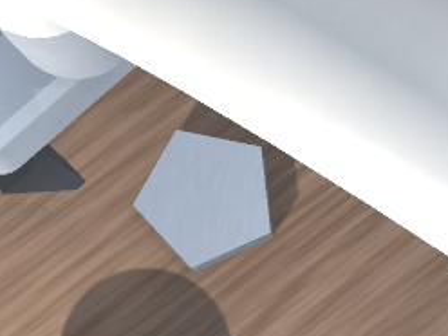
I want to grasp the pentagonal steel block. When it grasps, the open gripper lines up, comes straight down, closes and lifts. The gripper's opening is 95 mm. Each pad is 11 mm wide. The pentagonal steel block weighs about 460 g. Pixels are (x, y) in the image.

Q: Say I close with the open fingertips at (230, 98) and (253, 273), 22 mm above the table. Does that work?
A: No
